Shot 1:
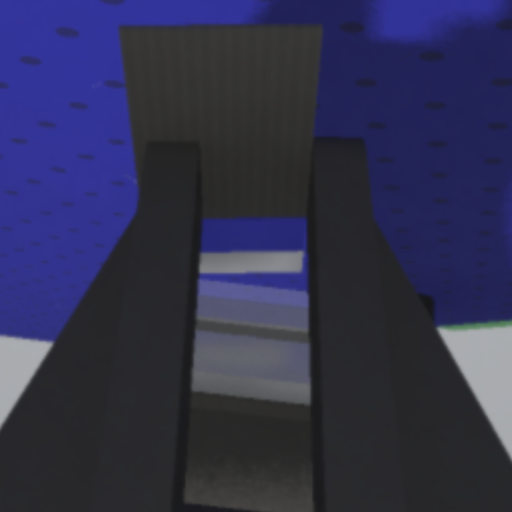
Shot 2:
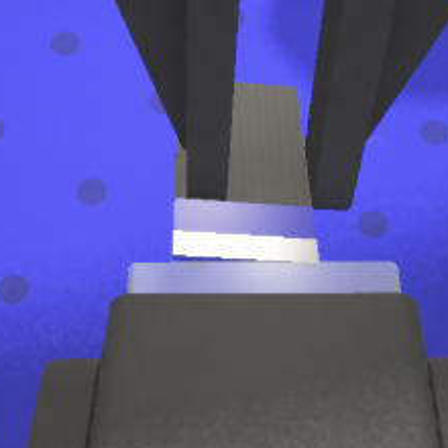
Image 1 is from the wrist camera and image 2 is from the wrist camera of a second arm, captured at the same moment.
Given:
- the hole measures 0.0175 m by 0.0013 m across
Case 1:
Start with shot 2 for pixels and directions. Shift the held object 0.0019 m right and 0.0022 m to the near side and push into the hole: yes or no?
No. Tilt the held object's back end 3° right, pivoting on its tip. Twist it 7° clockwise, as seen from its back end. Then make that move, and slide it straight in.
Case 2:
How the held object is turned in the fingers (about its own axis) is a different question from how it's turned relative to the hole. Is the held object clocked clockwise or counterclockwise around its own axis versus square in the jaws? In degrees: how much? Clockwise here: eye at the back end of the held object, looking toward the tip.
Counterclockwise, 2°
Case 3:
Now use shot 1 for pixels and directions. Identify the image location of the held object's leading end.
x=224, y=269
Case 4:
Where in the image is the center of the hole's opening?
x=236, y=328
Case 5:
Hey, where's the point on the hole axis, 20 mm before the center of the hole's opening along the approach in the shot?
x=245, y=228
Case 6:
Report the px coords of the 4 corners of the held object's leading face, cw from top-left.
x=148, y=267, x=301, y=265, x=301, y=271, x=147, y=274
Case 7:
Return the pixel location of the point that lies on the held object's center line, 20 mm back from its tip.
x=223, y=155
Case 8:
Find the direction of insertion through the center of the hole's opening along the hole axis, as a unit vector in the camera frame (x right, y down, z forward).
[-0.06, 0.69, 0.72]
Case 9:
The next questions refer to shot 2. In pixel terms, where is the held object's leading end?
x=246, y=261
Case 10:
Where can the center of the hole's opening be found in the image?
x=263, y=301
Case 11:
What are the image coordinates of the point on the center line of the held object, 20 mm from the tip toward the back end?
x=241, y=155
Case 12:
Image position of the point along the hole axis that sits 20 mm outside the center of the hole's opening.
x=263, y=184
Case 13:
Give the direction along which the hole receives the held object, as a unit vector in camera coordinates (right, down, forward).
[0.00, 0.73, -0.68]
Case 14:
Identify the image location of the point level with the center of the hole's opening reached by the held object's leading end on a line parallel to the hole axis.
x=245, y=315
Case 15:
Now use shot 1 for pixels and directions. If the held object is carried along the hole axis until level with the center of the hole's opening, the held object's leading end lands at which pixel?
x=222, y=309
